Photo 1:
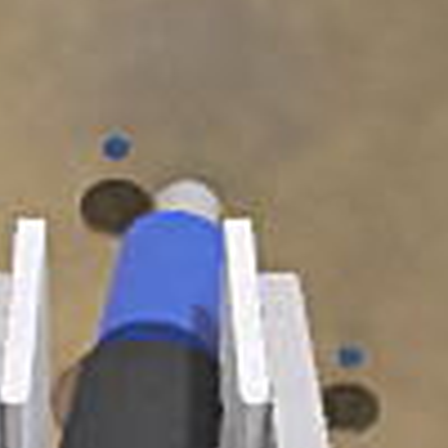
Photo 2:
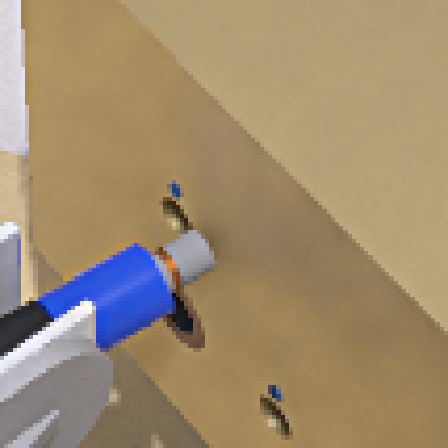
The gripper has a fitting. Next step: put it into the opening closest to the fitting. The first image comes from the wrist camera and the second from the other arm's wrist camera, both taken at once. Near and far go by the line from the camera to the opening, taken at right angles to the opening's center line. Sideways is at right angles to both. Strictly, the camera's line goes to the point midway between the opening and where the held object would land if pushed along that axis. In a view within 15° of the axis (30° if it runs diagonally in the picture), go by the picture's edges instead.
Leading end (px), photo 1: [188, 207]
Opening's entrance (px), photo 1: [116, 210]
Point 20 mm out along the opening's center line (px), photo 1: [102, 358]
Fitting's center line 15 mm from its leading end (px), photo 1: [164, 325]
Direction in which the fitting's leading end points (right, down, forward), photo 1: [0.14, -0.59, 0.80]
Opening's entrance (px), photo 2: [176, 218]
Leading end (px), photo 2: [203, 248]
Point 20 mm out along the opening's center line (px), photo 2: [38, 308]
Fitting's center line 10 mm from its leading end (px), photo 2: [130, 290]
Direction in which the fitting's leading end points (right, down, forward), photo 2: [0.84, -0.41, 0.36]
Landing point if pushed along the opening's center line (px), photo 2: [206, 246]
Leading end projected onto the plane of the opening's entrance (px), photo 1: [188, 205]

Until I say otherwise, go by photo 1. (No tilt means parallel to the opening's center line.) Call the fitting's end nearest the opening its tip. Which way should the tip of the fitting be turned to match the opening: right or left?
Left

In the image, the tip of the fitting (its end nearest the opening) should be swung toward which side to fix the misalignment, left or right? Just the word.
left

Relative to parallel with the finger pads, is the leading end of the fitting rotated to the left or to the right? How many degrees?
8° right

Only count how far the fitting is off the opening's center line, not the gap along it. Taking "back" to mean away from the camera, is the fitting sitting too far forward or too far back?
too far forward

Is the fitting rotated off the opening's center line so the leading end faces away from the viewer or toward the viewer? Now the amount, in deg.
4° toward

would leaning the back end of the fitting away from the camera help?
no
